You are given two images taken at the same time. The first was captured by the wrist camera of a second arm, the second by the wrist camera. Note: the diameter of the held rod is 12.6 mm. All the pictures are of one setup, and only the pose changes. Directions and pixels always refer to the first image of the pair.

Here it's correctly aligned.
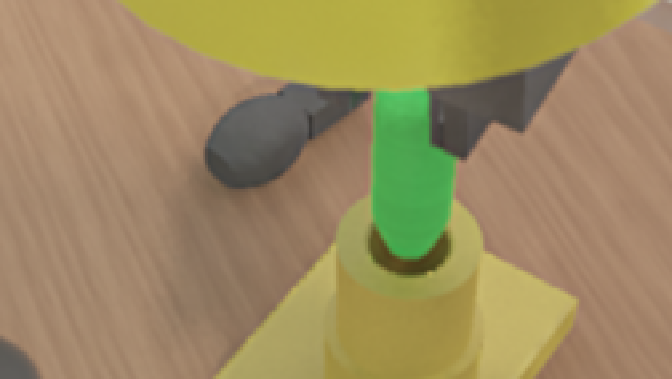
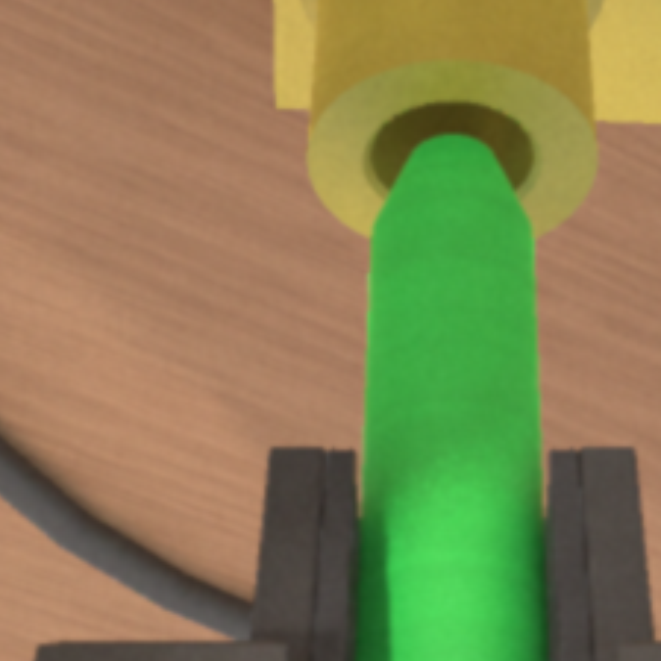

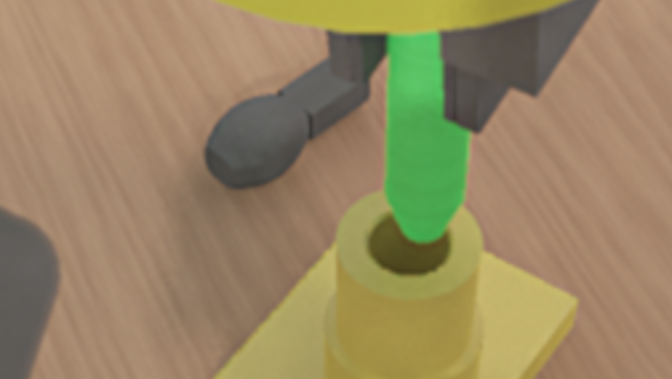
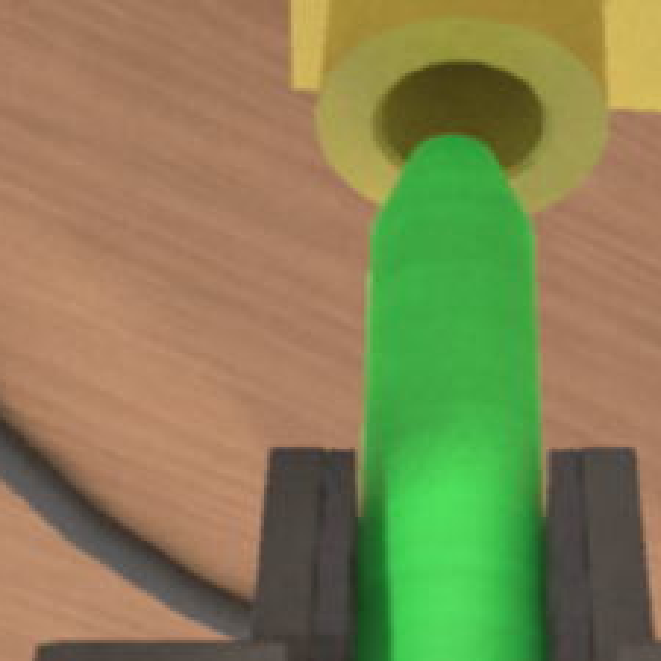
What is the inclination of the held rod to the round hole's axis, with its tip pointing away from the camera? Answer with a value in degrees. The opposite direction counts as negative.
-2
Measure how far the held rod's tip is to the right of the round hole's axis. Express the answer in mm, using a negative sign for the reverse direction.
2.0
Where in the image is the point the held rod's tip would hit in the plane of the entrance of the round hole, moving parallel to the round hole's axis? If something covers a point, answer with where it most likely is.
(422, 231)
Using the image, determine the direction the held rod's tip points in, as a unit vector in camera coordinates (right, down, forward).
[-0.02, 0.58, 0.81]
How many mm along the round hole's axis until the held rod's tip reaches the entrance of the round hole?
1.3 mm

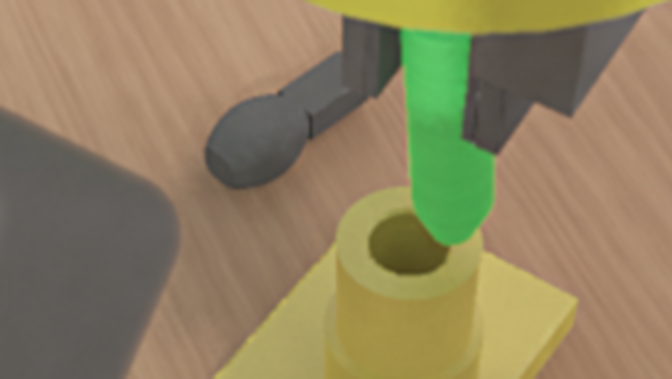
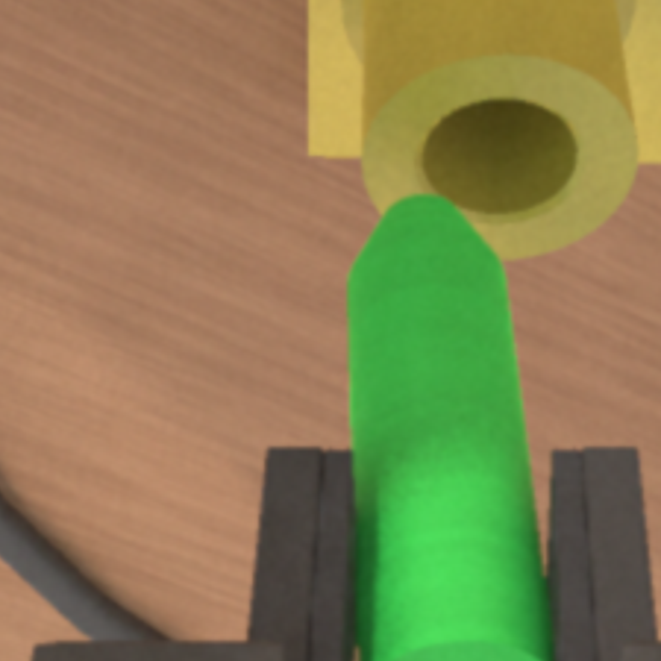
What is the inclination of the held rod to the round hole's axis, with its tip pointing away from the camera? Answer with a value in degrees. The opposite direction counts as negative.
4
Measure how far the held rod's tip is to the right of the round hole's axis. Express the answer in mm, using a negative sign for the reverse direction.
6.7
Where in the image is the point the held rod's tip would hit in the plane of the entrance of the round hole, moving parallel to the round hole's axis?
(451, 252)
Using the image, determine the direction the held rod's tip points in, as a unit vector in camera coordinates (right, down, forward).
[0.05, 0.49, 0.87]
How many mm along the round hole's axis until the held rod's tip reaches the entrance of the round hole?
5.9 mm
